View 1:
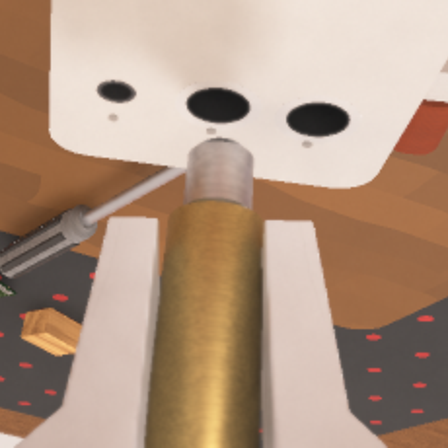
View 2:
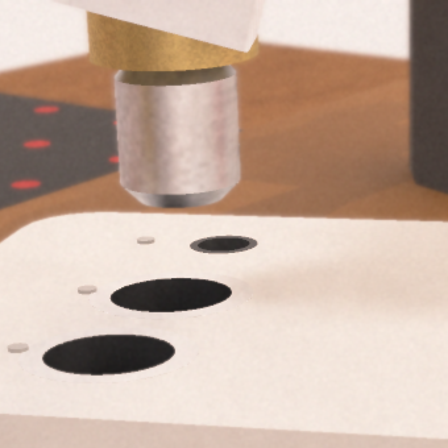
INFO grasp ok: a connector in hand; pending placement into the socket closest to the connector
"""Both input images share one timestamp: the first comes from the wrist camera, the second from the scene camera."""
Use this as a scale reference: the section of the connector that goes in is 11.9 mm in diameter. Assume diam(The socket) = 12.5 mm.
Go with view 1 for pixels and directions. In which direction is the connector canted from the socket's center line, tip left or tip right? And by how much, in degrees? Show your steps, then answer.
Tip at (221, 149)
30 mm back along its center line: (209, 323)
If it were straight, that would be at (209, 323)
The difference has a component of 0.0 px left
At about 6.45 px/mm, that's 0.0 / 6.45 = 0.0 mm
Its rear end leans asin(0.0 / 30) = 0° that way
=> 0°

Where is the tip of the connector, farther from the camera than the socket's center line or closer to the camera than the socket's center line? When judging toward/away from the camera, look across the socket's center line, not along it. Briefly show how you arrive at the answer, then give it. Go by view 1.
View 1: tip at (221, 149), socket at (218, 106)
View 2: tip at (181, 197), socket at (171, 294)
Let g be the gap along the axis, d the offset away from view 1's camera, and s the offset to the right in view 1
s ≈ 1.2 mm
In view 1 it looks 7.7 mm out along the axis: 0.84 g + 0.54 d = 7.7
In view 2 it looks 1.5 mm across the axis (right is positive): -0.98 d - 0.19 s = 1.5
Solving: g = 10.3 mm, d = -1.8 mm
=> Closer
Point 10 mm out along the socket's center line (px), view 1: (214, 152)
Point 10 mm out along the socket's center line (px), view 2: (165, 198)
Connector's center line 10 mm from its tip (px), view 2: (176, 97)
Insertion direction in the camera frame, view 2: [0.04, 0.93, 0.38]
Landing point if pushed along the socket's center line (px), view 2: (186, 298)
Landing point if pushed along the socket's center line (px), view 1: (224, 101)

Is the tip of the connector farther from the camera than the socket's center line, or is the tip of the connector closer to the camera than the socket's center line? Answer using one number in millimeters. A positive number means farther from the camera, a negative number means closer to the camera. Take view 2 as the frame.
-1.5

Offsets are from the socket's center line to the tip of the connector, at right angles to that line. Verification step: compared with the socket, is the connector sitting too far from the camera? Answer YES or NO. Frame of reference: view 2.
NO
